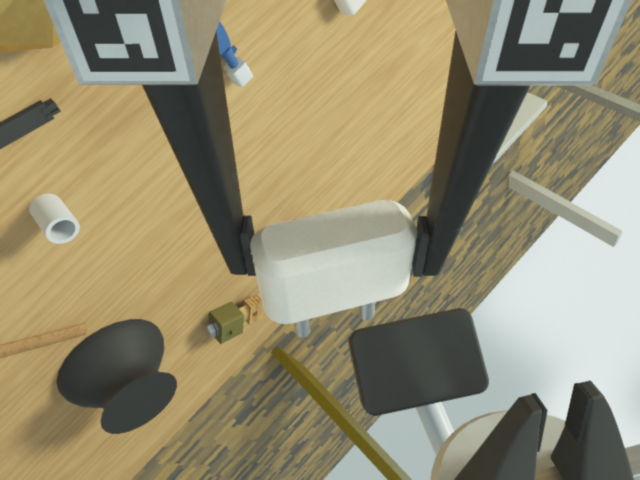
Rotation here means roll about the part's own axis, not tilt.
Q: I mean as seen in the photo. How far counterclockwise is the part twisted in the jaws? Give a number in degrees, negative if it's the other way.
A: 17
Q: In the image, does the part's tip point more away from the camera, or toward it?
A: Away
